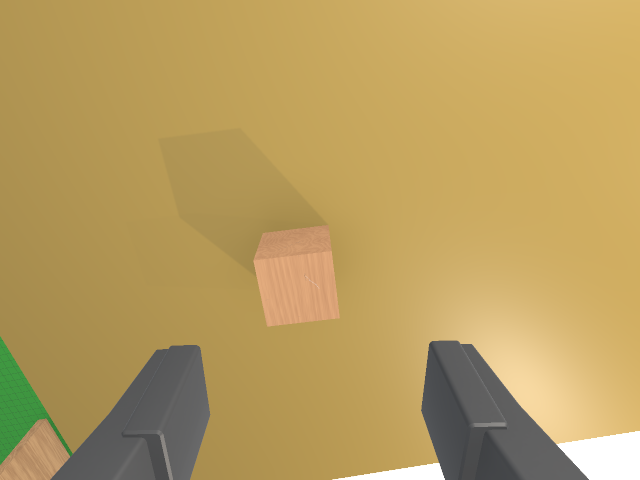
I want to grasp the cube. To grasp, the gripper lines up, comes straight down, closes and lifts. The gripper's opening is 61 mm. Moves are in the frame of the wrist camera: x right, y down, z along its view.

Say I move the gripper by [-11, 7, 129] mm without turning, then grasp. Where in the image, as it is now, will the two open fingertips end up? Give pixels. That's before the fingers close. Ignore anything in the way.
[250, 314] and [348, 313]

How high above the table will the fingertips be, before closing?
18 mm

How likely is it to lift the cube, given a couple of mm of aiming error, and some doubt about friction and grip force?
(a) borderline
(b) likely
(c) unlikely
a

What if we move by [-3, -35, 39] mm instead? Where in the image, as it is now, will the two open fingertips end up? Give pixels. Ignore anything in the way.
[229, 250] and [389, 248]
